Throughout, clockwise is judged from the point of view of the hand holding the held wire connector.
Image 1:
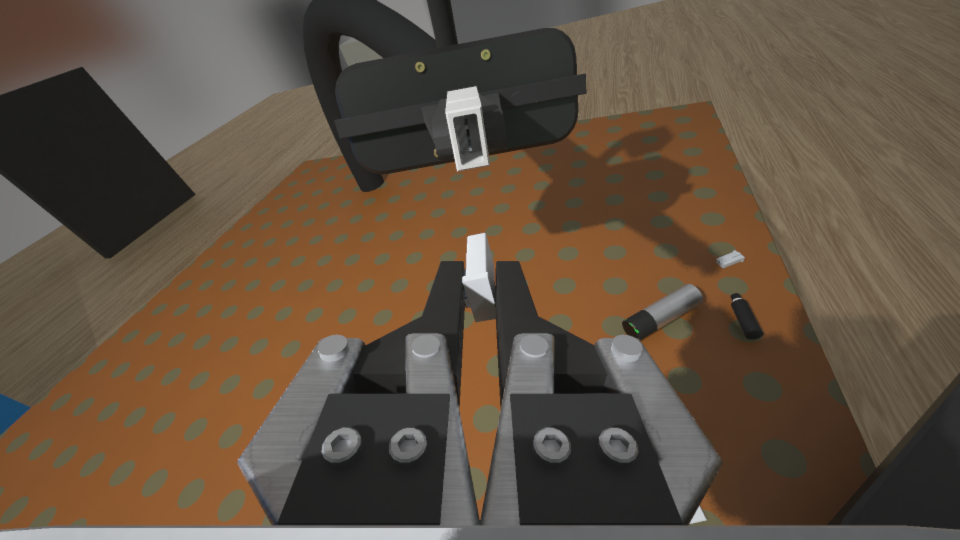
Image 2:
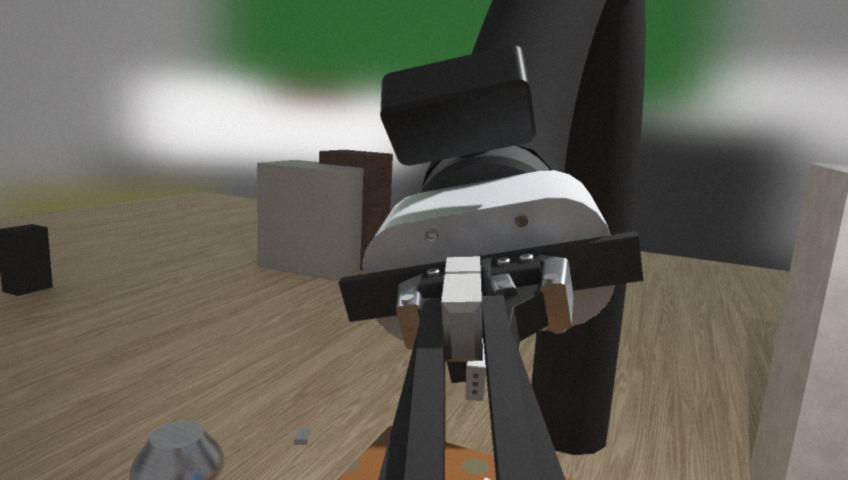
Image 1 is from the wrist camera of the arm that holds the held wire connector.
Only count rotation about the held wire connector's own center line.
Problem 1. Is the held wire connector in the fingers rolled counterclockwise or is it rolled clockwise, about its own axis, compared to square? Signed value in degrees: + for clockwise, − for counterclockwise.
-13

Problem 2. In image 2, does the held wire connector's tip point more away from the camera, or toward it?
toward
